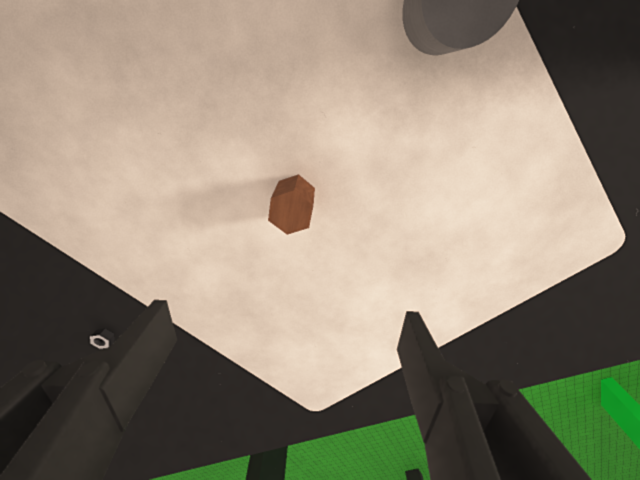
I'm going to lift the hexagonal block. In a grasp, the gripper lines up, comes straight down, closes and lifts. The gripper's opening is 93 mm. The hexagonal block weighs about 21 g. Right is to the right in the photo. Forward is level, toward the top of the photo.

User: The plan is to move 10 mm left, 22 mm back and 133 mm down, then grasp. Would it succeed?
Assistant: No.

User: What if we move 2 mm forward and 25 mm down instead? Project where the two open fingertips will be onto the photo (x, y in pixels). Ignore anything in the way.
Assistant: (195, 279) and (389, 288)

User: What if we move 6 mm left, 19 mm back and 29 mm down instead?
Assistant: (195, 308) and (371, 316)

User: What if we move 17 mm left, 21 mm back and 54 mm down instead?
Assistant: (194, 281) and (347, 288)

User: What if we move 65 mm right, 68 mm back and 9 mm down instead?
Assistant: (330, 403) and (499, 410)

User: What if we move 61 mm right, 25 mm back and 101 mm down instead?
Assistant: (323, 249) and (446, 255)

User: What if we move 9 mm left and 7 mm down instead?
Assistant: (158, 309) and (376, 318)

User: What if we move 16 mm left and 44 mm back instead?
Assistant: (161, 388) and (355, 396)

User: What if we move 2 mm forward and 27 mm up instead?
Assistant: (131, 377) and (422, 389)
